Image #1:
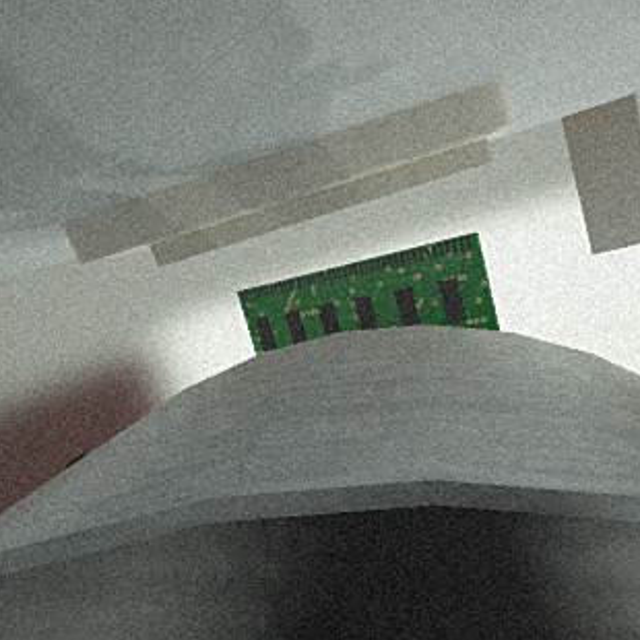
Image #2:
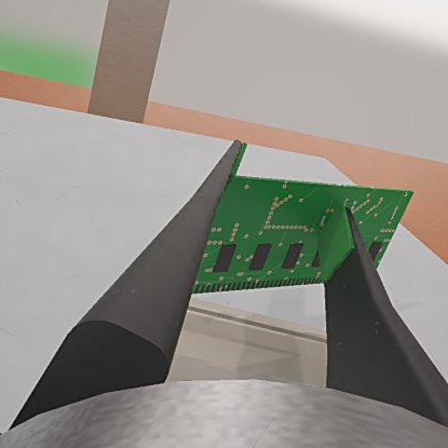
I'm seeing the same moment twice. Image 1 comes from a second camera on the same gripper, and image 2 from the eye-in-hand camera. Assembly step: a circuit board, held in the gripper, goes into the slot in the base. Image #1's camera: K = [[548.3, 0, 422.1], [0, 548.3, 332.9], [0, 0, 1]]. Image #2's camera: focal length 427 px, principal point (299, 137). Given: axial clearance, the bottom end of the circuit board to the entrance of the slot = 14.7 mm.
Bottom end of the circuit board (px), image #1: (339, 265)
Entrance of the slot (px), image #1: (323, 215)
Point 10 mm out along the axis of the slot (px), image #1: (336, 251)
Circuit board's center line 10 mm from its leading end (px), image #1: (348, 299)
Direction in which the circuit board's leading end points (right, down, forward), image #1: [-0.24, -0.96, -0.16]
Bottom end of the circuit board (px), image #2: (290, 285)
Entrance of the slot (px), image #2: (275, 328)
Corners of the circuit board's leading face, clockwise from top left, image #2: (187, 291), (366, 277), (368, 280), (189, 294)
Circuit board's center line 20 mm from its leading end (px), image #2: (307, 243)
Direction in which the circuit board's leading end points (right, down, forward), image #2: [-0.34, 0.89, 0.29]
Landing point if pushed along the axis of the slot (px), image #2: (279, 316)
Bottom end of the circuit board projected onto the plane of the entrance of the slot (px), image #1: (322, 215)

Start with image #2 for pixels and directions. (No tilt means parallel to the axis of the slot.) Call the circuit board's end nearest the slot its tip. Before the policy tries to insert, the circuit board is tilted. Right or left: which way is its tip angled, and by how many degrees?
Left, 4 degrees

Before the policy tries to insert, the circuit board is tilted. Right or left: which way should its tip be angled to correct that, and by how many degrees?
Right, 4 degrees

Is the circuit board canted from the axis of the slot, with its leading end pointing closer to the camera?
No

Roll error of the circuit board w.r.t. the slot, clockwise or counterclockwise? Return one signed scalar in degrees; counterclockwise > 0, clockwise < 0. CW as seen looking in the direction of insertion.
30

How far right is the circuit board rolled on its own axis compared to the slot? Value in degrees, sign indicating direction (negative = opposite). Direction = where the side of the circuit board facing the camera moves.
30

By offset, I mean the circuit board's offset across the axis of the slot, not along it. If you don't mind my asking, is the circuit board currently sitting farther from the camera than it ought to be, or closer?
farther

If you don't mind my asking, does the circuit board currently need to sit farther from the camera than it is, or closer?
closer

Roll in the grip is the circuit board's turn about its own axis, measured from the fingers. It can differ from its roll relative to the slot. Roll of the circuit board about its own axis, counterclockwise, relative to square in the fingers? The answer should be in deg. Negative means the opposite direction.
30
